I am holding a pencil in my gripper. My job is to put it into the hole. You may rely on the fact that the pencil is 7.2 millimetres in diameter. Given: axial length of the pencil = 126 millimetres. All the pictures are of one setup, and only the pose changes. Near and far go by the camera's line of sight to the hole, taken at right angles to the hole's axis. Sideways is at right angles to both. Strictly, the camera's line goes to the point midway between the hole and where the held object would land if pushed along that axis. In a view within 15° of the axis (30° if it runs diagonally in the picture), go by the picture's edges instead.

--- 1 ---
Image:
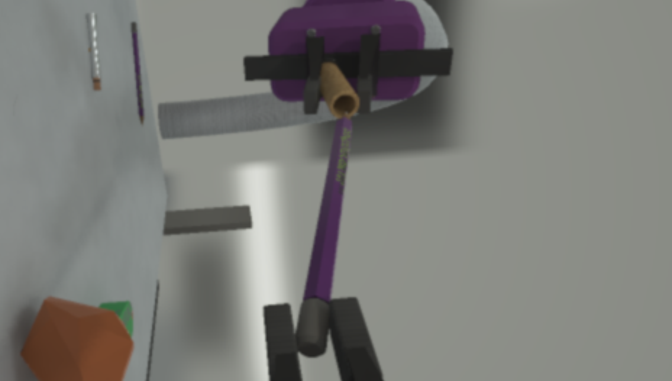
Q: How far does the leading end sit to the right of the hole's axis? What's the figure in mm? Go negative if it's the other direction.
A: -0.9
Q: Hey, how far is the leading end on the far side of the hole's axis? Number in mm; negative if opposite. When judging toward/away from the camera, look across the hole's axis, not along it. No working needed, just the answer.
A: -1.0
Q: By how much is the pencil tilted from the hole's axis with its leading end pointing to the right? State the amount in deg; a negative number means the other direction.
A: 14
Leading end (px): [346, 112]
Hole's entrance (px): [344, 105]
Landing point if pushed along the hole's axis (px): [341, 104]
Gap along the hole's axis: 9.4 mm

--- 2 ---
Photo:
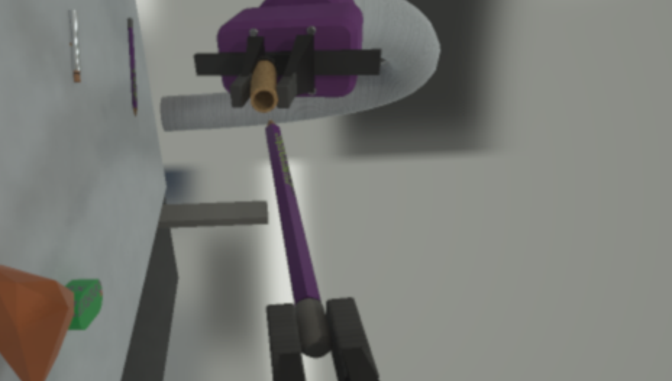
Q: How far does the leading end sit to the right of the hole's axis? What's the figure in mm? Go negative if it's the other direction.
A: 2.7
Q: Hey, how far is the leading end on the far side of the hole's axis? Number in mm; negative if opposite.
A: -0.1
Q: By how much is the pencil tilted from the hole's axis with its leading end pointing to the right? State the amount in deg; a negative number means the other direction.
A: -4
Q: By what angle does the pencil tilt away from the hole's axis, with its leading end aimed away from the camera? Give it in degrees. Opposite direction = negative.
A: 0
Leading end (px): [270, 119]
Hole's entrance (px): [263, 100]
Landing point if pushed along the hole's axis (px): [269, 99]
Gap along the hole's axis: 23.9 mm

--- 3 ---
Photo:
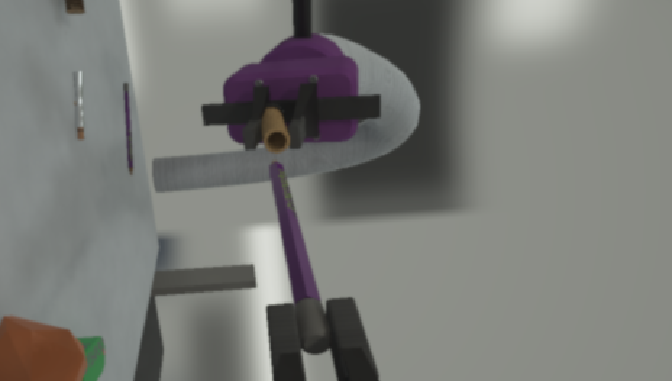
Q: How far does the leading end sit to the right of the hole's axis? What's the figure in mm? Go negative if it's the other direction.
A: -3.5
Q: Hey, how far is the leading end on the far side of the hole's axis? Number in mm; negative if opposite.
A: 0.8
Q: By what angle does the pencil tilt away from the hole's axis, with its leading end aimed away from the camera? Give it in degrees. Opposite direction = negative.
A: 2
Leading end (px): [274, 160]
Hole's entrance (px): [276, 141]
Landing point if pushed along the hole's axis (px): [270, 144]
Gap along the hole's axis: 24.1 mm

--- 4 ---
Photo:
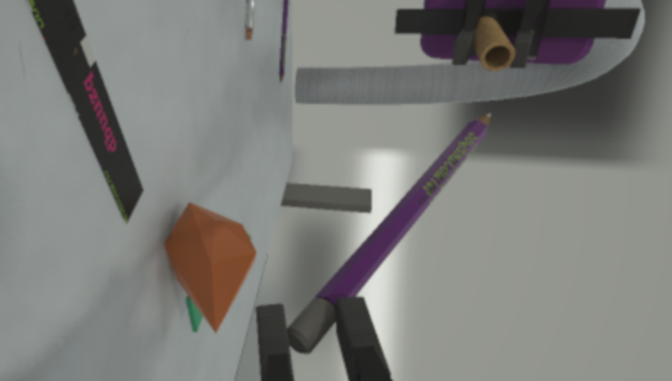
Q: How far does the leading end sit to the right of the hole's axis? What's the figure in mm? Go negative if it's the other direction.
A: -11.0
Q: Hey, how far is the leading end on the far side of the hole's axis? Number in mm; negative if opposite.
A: 0.5
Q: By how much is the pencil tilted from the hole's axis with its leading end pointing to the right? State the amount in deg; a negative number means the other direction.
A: 22
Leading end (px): [489, 114]
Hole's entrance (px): [497, 56]
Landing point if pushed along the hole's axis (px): [472, 69]
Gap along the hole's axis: 49.8 mm

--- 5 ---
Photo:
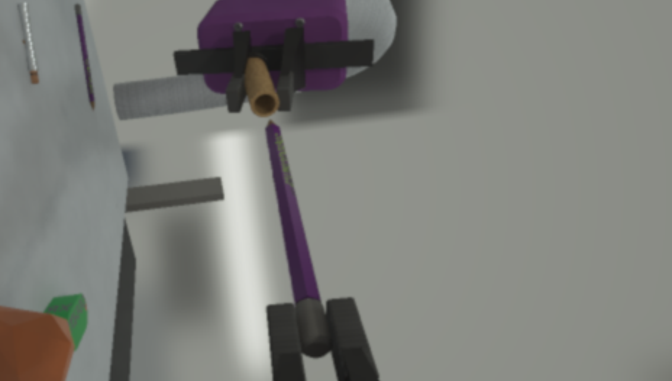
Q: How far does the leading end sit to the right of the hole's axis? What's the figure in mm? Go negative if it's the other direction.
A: 0.2
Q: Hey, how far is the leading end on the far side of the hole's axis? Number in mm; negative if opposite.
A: 2.9
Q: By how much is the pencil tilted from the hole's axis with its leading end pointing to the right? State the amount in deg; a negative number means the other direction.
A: 3
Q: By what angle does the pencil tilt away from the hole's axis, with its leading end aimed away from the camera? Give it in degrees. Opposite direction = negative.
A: 5
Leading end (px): [270, 119]
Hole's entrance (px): [264, 104]
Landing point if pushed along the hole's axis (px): [266, 109]
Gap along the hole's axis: 10.0 mm

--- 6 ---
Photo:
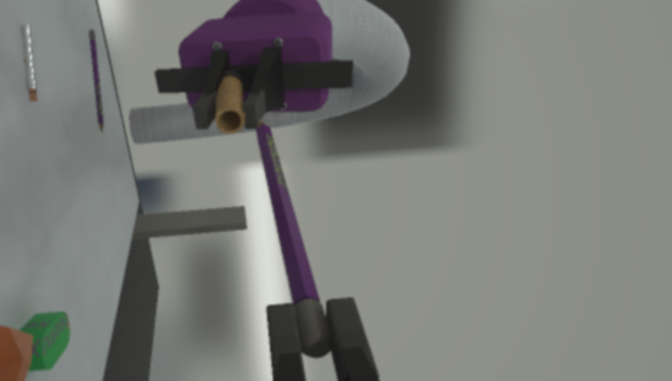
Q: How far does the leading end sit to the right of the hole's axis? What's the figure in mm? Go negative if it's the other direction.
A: 13.6
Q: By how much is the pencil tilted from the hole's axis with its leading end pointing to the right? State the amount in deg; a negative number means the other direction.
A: -2
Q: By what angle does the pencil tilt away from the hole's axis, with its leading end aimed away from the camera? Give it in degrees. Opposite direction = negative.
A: 0
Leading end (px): [260, 120]
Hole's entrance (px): [230, 120]
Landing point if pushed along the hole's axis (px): [260, 118]
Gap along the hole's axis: 2.0 mm
